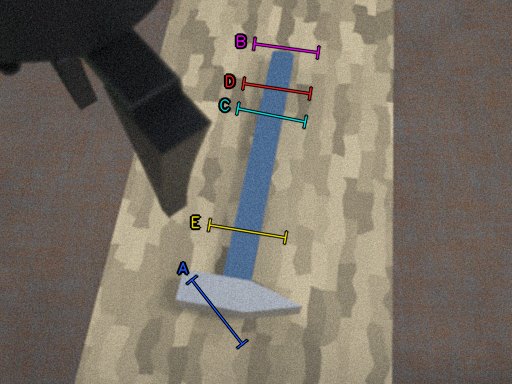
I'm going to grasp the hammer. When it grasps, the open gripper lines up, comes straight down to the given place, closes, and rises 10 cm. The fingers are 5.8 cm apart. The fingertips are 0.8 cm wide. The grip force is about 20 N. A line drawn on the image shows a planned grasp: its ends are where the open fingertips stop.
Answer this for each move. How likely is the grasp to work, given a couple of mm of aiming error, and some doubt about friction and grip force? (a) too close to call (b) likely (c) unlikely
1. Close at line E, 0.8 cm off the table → b
